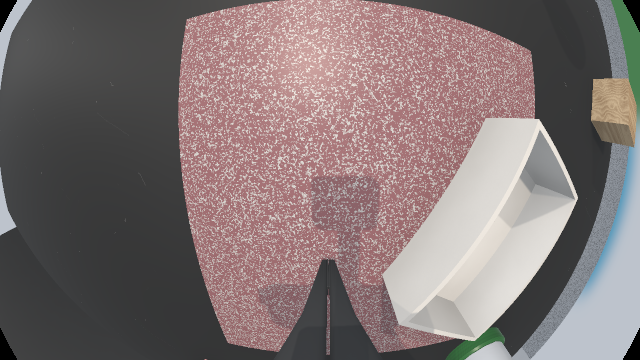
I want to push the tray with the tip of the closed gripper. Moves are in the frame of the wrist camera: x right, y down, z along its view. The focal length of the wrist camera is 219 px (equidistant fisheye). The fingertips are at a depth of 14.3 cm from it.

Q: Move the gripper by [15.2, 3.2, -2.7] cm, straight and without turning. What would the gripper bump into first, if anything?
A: The tray
